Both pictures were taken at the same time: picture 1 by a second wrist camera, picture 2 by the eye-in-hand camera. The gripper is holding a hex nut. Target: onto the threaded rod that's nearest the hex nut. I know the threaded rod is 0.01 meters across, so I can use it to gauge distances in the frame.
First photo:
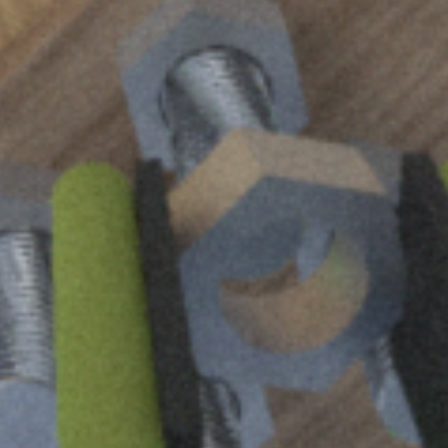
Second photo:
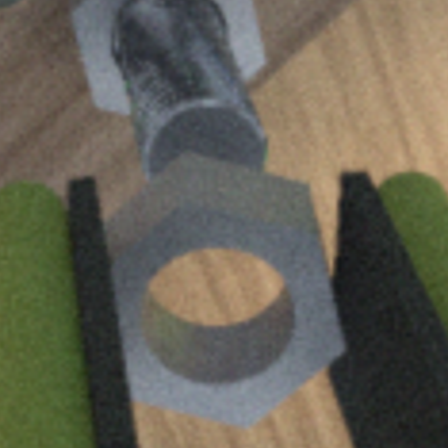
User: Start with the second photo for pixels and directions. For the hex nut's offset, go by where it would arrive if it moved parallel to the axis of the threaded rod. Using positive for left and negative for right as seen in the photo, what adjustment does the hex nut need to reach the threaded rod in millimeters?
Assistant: -1.4 mm
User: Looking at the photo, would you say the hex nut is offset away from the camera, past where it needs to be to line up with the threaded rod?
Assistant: Yes
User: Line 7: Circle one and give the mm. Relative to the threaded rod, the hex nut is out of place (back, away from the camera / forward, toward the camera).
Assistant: Back, away from the camera, 4.0 mm
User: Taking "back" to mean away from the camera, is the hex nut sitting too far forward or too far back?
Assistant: too far back
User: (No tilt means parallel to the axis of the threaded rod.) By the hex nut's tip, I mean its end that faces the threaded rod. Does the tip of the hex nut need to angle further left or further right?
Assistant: Further left
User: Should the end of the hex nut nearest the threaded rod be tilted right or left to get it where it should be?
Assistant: left
